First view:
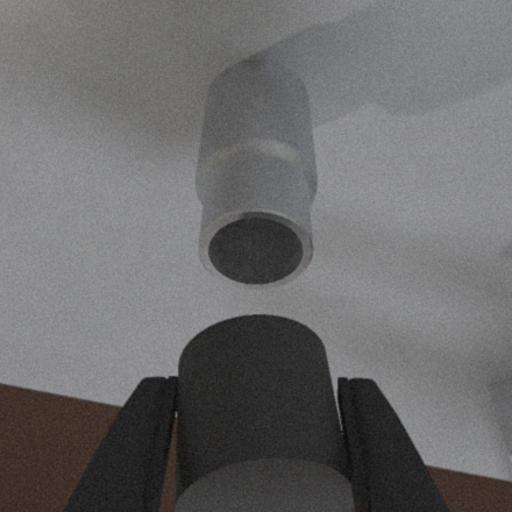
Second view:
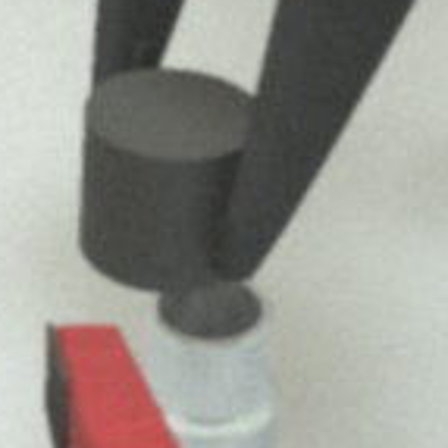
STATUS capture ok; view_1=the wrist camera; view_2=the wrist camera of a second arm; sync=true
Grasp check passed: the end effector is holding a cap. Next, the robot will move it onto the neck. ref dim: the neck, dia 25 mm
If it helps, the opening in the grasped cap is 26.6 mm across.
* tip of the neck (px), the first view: (255, 252)
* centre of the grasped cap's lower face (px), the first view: (252, 363)
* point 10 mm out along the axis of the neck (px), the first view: (255, 289)
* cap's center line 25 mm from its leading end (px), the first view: (263, 491)
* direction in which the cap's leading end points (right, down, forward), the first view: [-0.08, -0.53, 0.84]
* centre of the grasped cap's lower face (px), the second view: (159, 242)
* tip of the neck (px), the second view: (209, 307)
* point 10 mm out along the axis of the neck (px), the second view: (210, 265)
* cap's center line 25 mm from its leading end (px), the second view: (171, 124)
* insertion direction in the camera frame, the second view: [0.09, 0.82, 0.56]
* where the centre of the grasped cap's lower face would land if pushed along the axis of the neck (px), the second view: (159, 325)
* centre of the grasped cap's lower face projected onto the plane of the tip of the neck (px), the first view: (253, 287)
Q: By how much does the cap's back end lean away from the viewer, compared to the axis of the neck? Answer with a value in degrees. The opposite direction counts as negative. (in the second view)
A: -3.0
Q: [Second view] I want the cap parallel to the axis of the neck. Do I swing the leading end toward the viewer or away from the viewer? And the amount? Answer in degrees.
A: toward, 3.0 degrees
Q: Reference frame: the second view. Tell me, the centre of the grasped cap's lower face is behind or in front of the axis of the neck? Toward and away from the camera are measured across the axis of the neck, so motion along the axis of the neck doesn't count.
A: in front
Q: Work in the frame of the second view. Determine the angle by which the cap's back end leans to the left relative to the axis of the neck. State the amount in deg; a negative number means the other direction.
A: -4.4
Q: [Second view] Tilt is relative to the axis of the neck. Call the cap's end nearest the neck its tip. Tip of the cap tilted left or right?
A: Left
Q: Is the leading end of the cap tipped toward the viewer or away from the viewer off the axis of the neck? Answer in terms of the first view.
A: away
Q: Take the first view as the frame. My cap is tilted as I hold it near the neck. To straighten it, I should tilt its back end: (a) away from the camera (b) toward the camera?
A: a
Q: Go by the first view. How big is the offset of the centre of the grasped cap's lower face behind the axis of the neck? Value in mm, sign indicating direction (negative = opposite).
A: 11
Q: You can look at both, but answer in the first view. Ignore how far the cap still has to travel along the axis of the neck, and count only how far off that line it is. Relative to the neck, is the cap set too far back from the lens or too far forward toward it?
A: Too far back from the lens, 11 mm.
